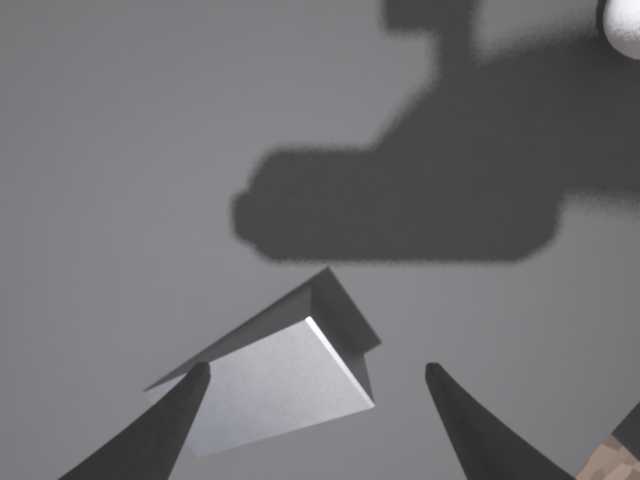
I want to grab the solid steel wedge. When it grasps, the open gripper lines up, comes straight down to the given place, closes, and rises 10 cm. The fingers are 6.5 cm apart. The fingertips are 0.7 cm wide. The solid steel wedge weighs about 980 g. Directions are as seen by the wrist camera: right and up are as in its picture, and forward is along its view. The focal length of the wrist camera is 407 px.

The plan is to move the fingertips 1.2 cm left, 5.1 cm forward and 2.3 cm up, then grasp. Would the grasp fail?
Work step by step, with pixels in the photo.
Open fingertips: [214, 279] and [366, 280]
Their height above the table: 2.8 cm
Way in: clear.
Between the pads: nothing. They close 0.6 cm to the side of it.
Answer: Yes
